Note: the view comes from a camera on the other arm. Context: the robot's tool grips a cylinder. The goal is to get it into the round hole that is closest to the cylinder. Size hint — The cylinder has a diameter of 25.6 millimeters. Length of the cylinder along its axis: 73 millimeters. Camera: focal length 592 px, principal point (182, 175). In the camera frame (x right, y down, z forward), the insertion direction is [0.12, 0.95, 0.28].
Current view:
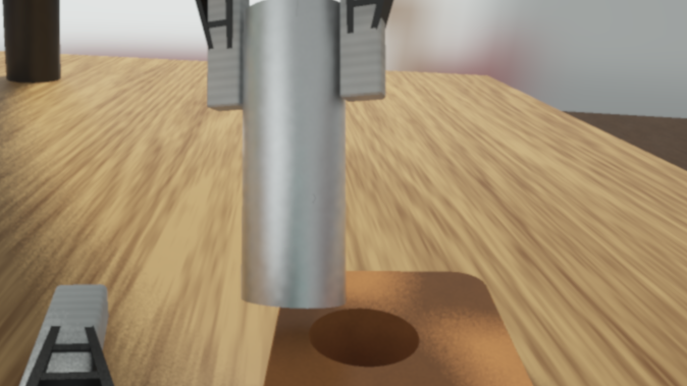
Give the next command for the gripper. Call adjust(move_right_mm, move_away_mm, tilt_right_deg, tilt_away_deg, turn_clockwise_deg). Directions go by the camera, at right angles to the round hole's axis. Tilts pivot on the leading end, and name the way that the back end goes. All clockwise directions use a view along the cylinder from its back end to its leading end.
adjust(16.3, -0.5, -3, -21, 0)
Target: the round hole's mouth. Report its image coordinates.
(362, 335)
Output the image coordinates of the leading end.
(292, 299)
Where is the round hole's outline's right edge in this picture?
(418, 335)
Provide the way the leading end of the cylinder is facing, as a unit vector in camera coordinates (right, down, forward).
[-0.02, 1.00, -0.06]
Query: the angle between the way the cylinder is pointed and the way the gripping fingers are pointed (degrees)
0°
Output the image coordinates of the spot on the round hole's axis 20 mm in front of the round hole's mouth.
(359, 261)
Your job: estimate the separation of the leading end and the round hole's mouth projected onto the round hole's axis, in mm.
10 mm
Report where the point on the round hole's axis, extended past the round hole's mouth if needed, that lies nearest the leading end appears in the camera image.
(361, 300)
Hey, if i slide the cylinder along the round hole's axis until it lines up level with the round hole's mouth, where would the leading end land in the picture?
(295, 333)
